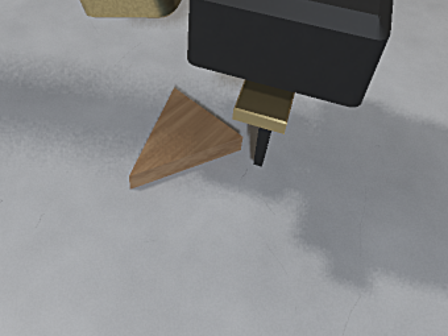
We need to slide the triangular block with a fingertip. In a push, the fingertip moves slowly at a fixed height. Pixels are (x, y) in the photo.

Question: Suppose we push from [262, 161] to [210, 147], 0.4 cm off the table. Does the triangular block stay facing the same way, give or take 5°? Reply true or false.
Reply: false
